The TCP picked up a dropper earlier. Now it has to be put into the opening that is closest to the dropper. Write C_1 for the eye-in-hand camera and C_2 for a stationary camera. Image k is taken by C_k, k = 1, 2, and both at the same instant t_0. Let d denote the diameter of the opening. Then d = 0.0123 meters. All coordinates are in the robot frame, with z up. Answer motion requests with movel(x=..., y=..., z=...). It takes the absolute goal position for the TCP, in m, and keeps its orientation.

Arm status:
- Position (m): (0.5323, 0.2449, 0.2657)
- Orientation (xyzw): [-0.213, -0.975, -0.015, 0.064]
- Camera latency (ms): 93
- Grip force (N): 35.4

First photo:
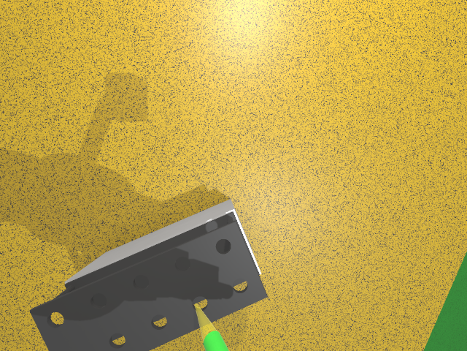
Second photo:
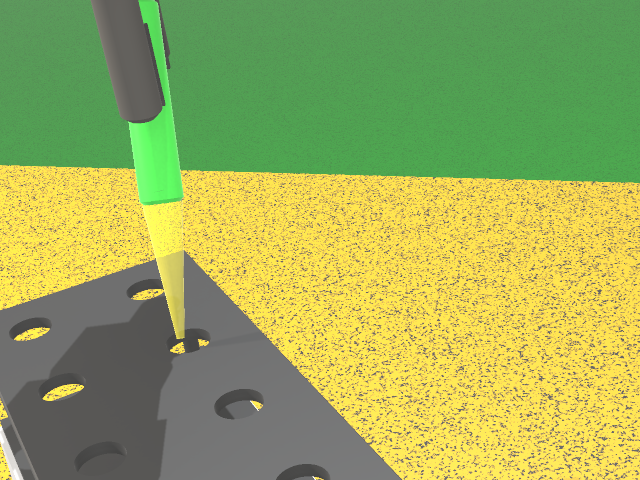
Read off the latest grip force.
35.4 N
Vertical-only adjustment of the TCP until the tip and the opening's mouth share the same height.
movel(x=0.5323, y=0.2449, z=0.2628)
